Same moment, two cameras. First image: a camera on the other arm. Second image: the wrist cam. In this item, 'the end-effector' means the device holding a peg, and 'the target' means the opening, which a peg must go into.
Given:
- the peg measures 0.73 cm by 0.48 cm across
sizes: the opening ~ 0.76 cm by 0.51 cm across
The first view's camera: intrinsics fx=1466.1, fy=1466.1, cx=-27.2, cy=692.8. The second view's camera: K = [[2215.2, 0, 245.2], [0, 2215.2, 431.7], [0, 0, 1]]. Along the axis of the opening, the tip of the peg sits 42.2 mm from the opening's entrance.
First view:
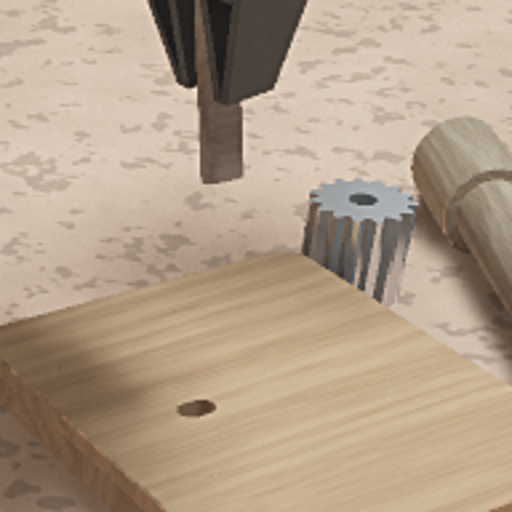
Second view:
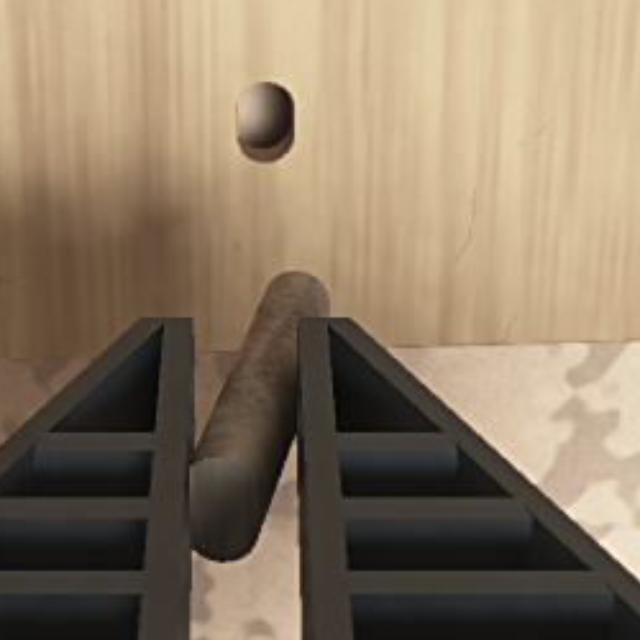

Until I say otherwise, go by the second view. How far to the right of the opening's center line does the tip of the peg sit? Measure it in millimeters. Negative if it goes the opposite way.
-0.7

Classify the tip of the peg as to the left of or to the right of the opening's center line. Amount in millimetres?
0.7 mm left

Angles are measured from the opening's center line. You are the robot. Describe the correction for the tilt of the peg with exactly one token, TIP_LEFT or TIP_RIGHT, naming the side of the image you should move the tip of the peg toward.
TIP_LEFT

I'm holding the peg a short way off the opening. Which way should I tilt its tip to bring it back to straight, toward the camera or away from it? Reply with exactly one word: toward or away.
toward

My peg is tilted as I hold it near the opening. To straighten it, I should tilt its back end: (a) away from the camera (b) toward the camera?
a

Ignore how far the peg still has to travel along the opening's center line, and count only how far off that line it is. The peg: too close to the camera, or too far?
Too close

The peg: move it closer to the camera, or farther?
Farther

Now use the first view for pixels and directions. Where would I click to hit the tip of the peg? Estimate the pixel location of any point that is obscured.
(222, 179)

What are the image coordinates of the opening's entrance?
(196, 408)

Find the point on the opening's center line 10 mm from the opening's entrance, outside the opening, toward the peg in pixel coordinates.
(202, 359)

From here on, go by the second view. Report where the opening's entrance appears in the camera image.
(266, 123)

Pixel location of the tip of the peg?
(297, 317)

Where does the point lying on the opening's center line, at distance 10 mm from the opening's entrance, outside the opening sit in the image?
(274, 163)

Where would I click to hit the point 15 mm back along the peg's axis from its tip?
(260, 410)

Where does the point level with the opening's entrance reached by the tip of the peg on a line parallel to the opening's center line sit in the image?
(256, 117)

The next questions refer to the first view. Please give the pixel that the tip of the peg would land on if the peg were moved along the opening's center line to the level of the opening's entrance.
(196, 405)
